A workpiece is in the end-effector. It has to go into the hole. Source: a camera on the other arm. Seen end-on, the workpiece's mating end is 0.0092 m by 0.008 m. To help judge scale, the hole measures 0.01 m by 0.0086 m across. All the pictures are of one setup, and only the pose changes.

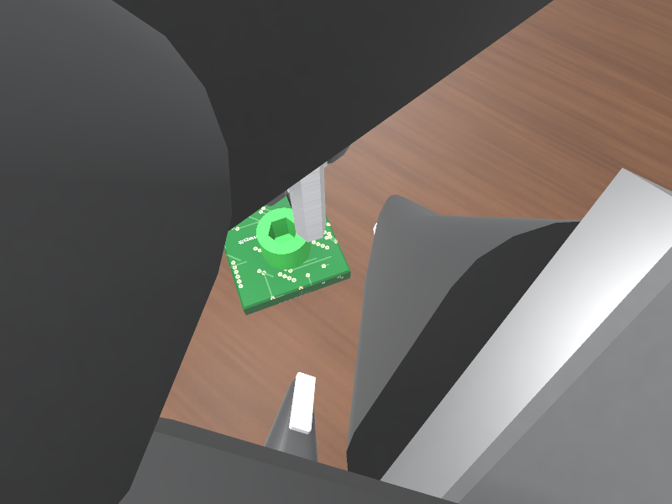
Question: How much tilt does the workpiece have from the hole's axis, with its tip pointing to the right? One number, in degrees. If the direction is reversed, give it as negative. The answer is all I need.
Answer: 0
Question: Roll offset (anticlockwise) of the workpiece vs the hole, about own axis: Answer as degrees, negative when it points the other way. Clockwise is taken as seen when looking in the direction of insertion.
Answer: -2
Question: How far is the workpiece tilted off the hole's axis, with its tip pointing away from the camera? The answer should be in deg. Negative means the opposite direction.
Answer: 0
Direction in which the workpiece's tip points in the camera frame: [0.00, 0.44, 0.90]

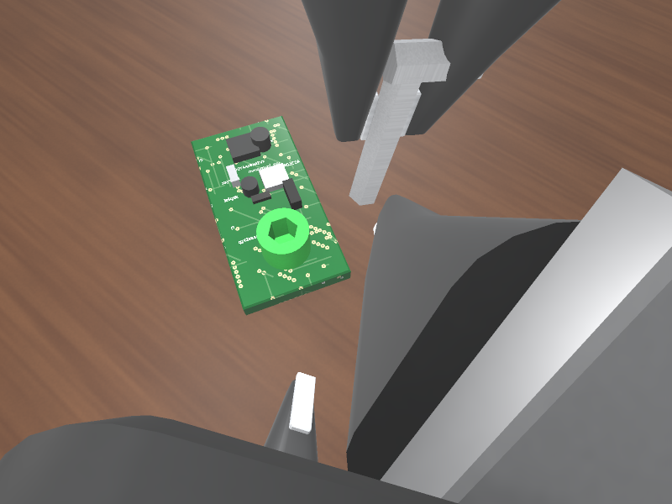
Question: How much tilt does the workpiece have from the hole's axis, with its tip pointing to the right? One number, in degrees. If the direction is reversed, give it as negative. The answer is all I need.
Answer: -8
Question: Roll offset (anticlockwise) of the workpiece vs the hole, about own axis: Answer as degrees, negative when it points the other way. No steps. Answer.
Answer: -7
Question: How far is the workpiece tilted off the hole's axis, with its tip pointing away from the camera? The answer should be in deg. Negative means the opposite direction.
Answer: -2
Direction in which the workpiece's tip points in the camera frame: [-0.15, 0.48, 0.87]
